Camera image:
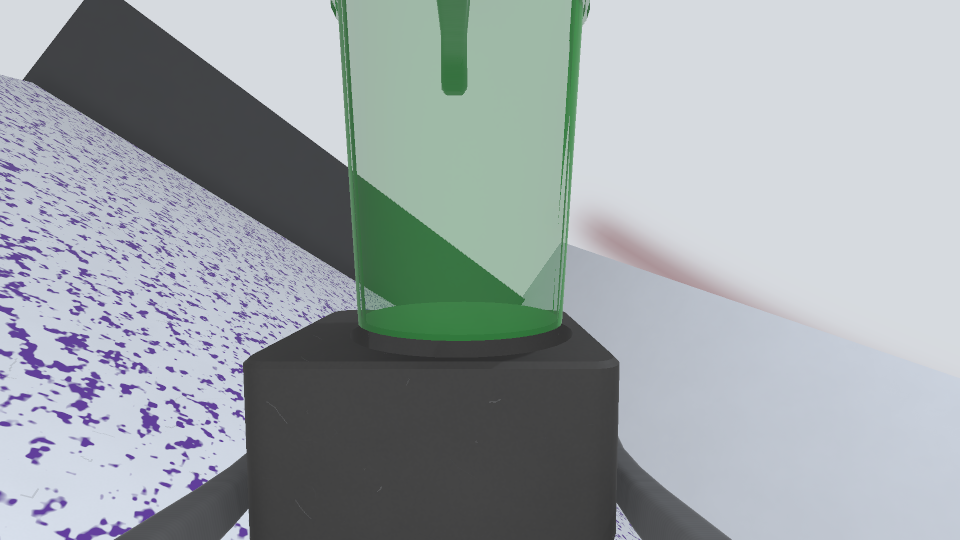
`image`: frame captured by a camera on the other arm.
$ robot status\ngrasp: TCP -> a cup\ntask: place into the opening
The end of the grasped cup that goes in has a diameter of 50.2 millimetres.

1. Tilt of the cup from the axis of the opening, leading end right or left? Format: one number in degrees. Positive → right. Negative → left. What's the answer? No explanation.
0
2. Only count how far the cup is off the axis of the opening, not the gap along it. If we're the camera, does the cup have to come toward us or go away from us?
away from us
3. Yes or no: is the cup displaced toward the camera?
Yes
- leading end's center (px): (460, 318)
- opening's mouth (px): (462, 329)
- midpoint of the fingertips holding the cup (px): (460, 53)
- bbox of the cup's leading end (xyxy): [359, 304, 561, 340]
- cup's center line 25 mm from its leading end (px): (461, 219)
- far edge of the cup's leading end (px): (461, 304)
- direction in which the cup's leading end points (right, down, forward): [0.00, 1.00, 0.07]
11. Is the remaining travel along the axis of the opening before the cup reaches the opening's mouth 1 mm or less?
no
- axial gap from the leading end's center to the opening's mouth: 5 mm
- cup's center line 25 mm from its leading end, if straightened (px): (460, 219)
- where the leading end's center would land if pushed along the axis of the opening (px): (460, 338)
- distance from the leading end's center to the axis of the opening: 11 mm
